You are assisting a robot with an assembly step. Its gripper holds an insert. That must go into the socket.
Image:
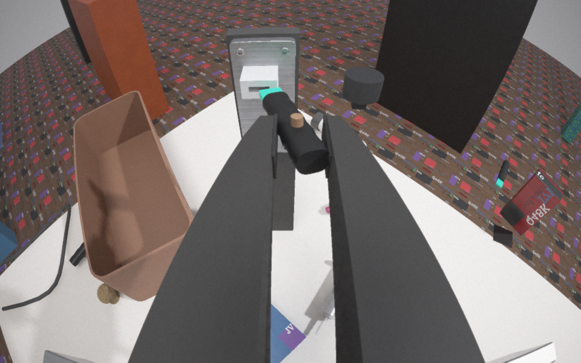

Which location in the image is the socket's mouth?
[258, 89]

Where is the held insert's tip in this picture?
[269, 91]

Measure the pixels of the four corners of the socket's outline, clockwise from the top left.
[248, 86], [269, 86], [269, 92], [248, 92]

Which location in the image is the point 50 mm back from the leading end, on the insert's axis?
[302, 143]

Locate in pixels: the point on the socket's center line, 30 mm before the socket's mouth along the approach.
[253, 131]

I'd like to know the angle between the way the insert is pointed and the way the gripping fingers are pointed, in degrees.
20.6 deg

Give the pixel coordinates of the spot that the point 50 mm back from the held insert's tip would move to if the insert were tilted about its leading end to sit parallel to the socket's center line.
[262, 171]

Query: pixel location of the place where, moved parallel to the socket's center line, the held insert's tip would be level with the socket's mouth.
[269, 89]

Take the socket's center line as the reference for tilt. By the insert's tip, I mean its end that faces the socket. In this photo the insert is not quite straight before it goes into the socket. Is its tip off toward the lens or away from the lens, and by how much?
Away from the lens, 16.2°

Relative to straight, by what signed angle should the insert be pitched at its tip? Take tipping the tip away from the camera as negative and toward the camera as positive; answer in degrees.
+16.2°

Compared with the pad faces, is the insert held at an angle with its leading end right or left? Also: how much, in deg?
left, 16.8 deg

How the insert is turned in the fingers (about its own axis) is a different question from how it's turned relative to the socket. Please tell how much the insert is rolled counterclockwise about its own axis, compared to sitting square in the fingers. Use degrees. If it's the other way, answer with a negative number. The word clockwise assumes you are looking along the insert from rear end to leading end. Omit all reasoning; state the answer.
2.0

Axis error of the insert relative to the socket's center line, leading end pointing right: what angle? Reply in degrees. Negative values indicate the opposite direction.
-14.4

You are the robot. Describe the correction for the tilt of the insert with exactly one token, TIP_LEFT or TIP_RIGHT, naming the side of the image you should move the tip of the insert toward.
TIP_RIGHT
